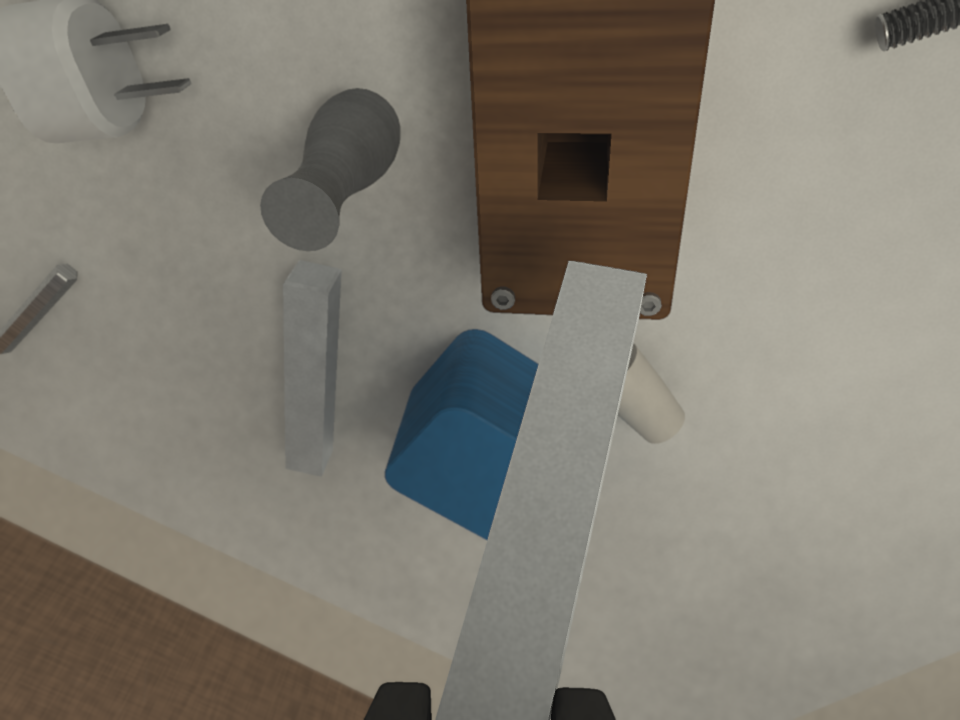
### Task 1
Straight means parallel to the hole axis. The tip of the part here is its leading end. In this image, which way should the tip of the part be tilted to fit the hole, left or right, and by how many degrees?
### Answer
Left, 10 degrees
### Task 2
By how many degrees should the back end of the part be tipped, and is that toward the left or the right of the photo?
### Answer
10°, toward the right.
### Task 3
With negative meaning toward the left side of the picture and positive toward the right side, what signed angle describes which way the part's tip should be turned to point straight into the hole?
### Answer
-10°
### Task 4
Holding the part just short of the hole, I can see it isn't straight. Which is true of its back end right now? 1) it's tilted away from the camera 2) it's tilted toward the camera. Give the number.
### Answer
1
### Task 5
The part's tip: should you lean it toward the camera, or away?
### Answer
away
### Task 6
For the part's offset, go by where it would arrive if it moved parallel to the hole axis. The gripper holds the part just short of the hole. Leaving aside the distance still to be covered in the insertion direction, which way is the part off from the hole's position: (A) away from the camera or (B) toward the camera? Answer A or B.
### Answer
A
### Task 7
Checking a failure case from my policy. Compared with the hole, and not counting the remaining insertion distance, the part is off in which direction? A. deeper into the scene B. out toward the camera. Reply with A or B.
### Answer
A
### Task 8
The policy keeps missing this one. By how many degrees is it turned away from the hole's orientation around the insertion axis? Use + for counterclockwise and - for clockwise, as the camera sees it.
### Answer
-2°
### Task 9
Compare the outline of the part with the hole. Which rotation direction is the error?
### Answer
Clockwise
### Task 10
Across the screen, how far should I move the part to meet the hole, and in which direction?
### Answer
7.4 mm to the left
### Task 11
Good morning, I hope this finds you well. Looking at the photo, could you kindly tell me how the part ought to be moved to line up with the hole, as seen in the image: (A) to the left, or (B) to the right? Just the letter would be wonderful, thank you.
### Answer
A
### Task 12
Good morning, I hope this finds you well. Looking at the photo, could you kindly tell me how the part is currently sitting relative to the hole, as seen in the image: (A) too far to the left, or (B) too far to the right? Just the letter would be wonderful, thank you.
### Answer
B
